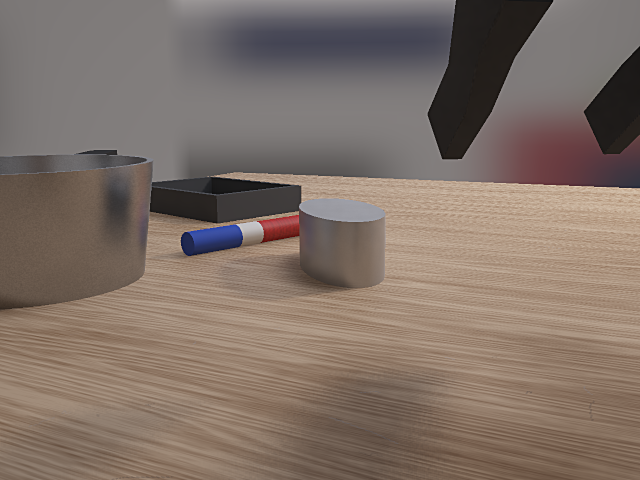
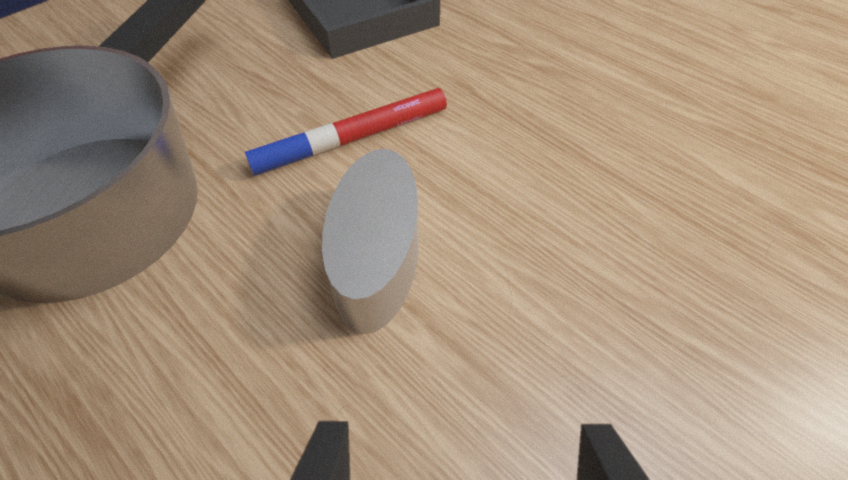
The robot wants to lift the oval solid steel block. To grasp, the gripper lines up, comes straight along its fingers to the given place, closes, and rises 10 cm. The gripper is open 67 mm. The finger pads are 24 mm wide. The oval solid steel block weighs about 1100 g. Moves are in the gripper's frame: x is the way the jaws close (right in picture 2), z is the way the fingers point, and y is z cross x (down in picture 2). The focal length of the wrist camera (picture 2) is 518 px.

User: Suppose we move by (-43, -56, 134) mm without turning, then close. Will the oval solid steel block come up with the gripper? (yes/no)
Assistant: yes

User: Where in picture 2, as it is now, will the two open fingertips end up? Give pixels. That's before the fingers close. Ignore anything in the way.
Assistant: (304, 199) and (432, 199)
